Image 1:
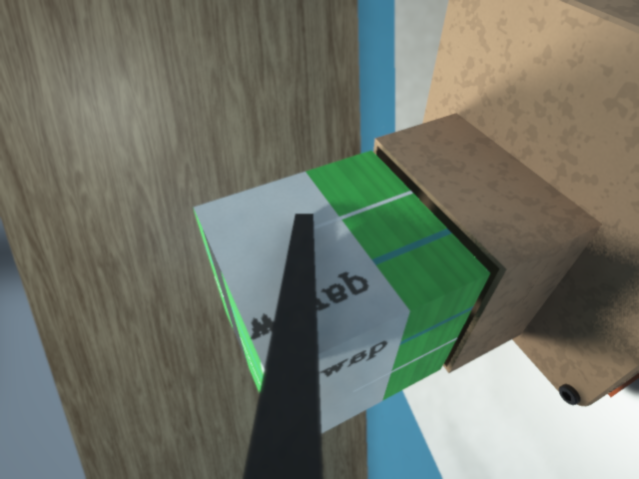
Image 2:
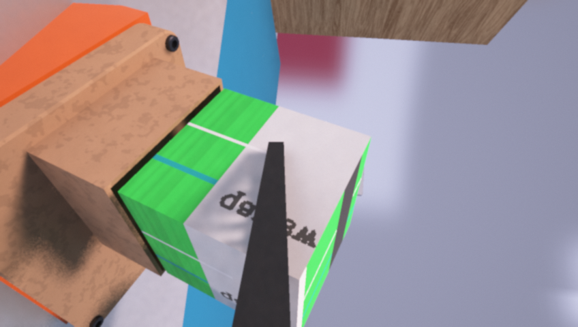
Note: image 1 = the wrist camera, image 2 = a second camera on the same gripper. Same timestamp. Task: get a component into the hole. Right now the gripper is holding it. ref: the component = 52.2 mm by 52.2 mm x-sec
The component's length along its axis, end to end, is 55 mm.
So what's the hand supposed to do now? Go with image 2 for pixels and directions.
It's lined up and straight, so slide it straight in.
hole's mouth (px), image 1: (413, 259)
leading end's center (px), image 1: (407, 263)
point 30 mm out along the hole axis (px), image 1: (329, 295)
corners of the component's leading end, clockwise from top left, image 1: (371, 150), (490, 273), (440, 369), (359, 257)
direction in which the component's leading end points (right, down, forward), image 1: [0.89, -0.34, 0.30]
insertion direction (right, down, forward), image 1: [0.89, -0.34, 0.30]
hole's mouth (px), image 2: (190, 181)
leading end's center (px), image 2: (194, 183)
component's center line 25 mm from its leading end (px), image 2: (252, 208)
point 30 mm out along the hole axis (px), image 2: (259, 211)
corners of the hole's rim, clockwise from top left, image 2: (110, 188), (219, 84), (236, 176), (162, 271)
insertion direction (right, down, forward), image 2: [-0.89, -0.34, 0.30]
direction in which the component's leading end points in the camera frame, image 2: [-0.89, -0.34, 0.30]
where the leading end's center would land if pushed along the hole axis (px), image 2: (189, 181)
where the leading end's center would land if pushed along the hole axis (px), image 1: (413, 260)
